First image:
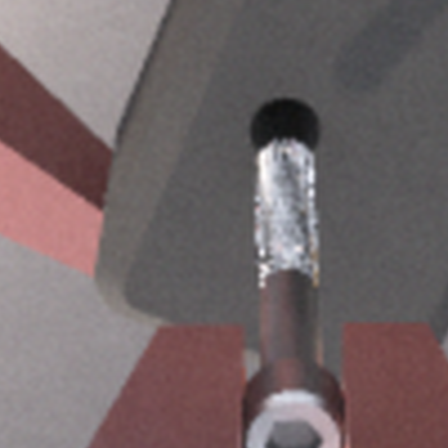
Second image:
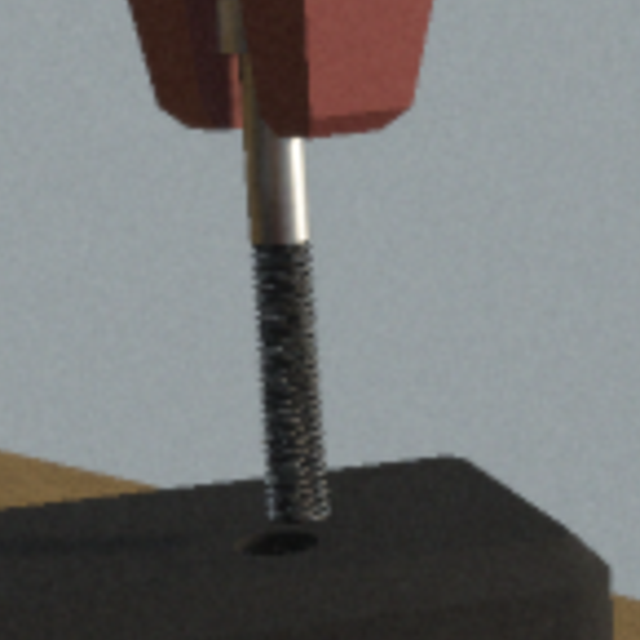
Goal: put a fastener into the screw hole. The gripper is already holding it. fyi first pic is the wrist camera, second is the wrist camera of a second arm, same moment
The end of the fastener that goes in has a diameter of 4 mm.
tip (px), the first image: [284, 162]
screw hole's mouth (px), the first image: [285, 130]
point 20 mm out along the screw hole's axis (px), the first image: [284, 281]
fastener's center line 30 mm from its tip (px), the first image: [292, 413]
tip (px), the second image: [298, 515]
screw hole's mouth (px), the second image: [275, 542]
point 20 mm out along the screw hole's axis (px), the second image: [258, 220]
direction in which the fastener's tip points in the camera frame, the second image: [0.07, 1.00, 0.02]
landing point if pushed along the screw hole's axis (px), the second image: [299, 536]
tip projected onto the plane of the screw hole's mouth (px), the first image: [284, 153]

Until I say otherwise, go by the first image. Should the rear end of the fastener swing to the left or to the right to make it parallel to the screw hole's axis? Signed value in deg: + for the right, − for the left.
-1.2

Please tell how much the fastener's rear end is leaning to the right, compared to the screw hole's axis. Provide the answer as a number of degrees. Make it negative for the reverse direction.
1.2

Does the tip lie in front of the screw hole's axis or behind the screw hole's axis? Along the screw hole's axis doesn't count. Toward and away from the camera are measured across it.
behind

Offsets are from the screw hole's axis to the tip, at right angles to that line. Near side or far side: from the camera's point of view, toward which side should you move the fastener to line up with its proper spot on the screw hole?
Near side

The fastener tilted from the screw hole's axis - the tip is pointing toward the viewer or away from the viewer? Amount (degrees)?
away, 0.1°

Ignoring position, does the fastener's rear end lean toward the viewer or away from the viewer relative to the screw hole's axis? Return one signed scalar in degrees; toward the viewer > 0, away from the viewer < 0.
0.1

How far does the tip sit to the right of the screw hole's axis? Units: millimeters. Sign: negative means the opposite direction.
0
